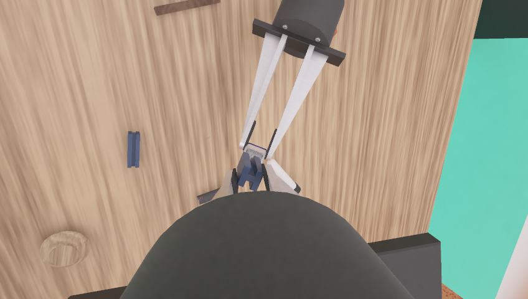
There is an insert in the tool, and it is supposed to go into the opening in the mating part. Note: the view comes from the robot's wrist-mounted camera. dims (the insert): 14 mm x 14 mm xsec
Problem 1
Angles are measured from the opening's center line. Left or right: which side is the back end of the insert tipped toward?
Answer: Right
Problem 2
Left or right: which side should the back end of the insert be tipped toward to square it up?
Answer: Left
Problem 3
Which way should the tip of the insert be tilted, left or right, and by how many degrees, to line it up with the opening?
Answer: Right, 9 degrees
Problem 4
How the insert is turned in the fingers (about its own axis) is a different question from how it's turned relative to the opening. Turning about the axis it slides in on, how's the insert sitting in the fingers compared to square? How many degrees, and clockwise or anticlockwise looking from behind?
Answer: 31 degrees clockwise
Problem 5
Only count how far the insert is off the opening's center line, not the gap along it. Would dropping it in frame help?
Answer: Yes
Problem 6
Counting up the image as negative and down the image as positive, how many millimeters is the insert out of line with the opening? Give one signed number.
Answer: -3.2 mm
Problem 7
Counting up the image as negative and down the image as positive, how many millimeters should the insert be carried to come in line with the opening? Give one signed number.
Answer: +3.2 mm
